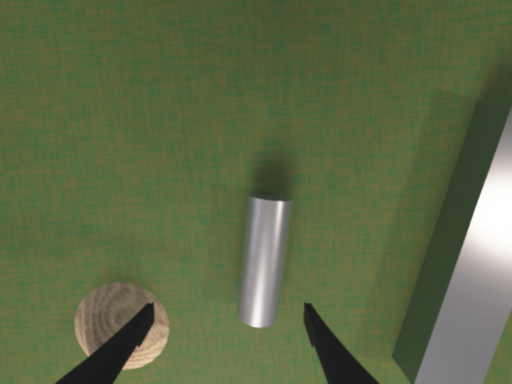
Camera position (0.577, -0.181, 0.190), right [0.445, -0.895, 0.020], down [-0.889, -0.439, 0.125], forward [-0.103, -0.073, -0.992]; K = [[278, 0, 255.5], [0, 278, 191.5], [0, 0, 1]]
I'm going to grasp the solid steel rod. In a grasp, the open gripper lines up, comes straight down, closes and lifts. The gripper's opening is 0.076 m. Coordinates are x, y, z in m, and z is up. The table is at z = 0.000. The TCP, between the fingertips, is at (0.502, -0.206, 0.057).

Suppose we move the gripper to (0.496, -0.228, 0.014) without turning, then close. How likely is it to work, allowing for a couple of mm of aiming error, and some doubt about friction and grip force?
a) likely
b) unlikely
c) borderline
c

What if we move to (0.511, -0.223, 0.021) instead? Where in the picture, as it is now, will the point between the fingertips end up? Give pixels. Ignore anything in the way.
(263, 278)

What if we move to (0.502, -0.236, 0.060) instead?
(282, 339)
